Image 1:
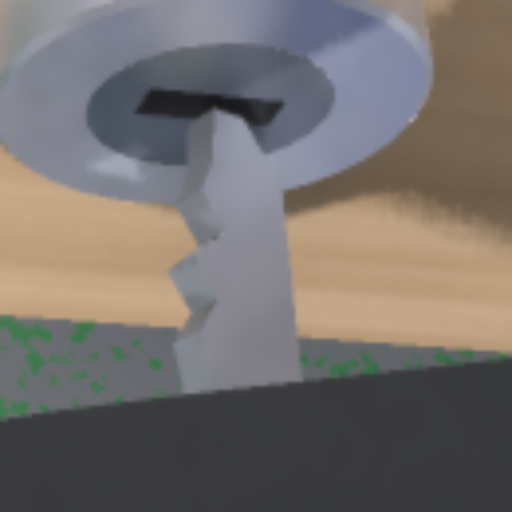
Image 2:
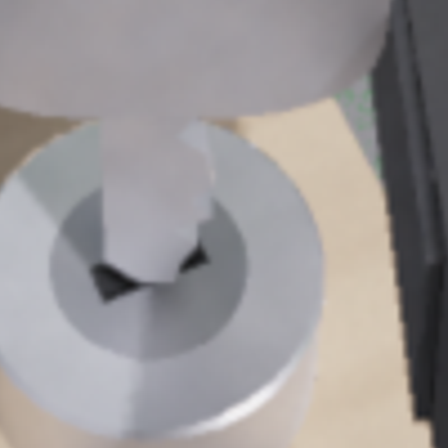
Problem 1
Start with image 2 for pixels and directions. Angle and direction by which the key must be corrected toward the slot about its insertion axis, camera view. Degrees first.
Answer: 23° counterclockwise
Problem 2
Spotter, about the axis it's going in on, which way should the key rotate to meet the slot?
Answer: Counterclockwise
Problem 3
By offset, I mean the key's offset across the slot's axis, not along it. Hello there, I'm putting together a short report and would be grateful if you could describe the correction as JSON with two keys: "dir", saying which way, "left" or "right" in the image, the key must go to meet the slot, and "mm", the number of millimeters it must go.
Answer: {"dir": "left", "mm": 0.6}
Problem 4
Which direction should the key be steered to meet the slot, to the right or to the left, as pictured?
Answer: It should be steered to the left.
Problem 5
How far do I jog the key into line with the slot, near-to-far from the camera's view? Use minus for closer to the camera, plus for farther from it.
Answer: +0.9 mm
